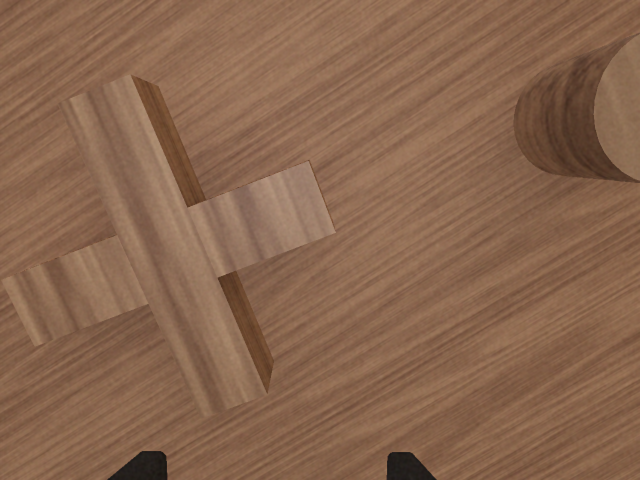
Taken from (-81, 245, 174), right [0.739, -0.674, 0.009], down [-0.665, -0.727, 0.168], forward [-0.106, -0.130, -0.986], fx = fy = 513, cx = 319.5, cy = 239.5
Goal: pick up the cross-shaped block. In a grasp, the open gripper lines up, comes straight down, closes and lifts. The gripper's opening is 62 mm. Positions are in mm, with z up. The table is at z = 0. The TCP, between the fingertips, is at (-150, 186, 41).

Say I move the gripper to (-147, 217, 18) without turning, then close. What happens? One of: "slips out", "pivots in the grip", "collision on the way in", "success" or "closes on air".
success

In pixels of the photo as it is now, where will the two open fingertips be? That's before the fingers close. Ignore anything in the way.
(125, 358) and (319, 359)

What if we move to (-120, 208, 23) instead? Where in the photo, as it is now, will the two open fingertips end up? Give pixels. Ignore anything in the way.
(201, 330) and (403, 332)
